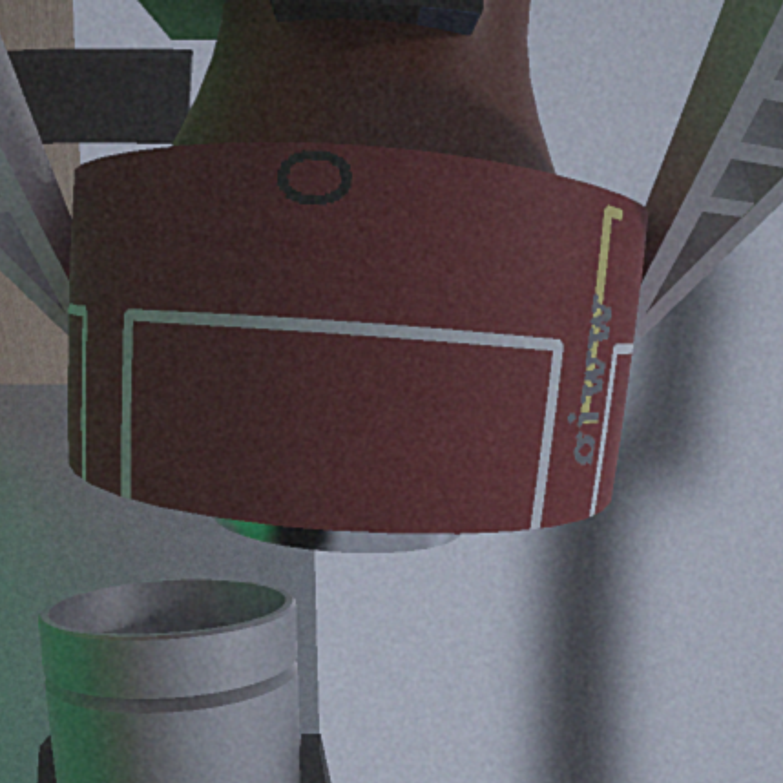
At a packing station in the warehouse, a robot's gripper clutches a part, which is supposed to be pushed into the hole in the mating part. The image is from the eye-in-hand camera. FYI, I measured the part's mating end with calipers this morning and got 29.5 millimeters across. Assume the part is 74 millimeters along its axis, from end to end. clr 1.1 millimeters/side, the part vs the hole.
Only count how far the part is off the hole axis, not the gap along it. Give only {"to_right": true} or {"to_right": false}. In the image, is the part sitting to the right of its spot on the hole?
{"to_right": true}

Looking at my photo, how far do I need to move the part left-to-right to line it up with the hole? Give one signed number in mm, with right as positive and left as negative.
-20.8 mm

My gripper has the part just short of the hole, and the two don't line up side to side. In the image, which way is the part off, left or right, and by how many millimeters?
Right, 20.8 mm

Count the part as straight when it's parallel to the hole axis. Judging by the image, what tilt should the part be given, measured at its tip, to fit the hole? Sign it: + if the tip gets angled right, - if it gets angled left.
4°

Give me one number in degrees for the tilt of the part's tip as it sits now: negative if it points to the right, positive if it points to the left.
+4°

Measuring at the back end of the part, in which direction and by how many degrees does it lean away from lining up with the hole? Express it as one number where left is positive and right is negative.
-4°

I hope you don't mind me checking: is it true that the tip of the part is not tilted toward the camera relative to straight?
Yes

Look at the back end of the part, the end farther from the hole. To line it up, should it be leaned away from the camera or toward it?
Away

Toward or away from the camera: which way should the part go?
Away from the camera

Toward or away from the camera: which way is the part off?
Toward the camera

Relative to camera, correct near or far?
Far
